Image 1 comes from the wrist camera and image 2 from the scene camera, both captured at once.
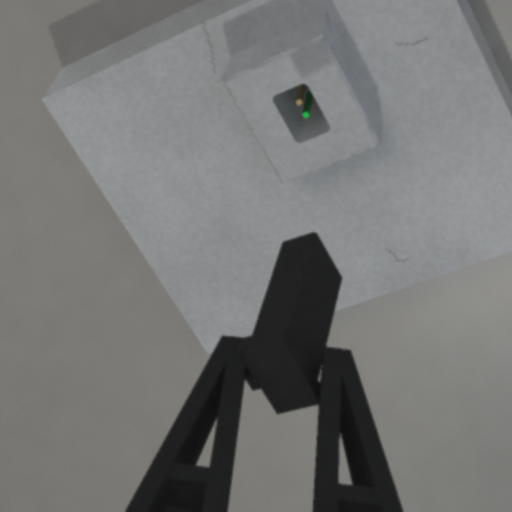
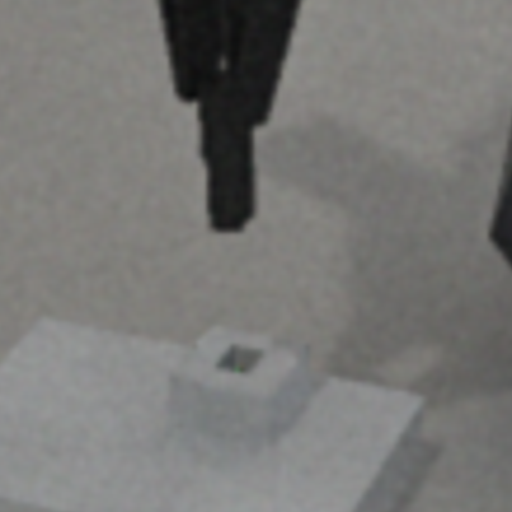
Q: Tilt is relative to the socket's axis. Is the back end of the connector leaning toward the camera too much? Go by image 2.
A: No

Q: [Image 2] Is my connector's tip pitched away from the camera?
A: No.

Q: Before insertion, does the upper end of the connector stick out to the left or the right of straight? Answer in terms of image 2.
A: left

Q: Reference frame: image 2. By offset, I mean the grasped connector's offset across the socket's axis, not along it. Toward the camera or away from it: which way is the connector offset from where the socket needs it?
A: Toward

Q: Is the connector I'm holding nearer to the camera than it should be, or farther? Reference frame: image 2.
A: It's nearer than it should be.

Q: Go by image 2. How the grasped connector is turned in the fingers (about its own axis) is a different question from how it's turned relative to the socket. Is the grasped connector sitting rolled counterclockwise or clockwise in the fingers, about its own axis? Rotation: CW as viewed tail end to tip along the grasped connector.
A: Counterclockwise
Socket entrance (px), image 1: (301, 113)
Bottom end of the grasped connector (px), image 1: (312, 259)
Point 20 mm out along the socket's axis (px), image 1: (286, 192)
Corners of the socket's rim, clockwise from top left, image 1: (270, 97), (305, 81), (332, 130), (297, 144)
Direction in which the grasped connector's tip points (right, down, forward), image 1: [0.26, -0.50, 0.83]
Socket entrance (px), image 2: (240, 359)
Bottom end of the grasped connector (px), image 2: (232, 222)
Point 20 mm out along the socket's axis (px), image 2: (247, 229)
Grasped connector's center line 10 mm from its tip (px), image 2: (229, 152)
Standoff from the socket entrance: 24.1 mm
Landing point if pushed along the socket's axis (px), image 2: (224, 381)
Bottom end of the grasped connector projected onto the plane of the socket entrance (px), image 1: (326, 156)

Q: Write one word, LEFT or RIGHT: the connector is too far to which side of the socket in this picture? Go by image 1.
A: RIGHT

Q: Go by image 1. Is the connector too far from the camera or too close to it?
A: Too far from the camera, by 5.6 mm.

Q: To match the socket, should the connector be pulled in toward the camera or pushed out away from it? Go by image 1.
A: Pulled in
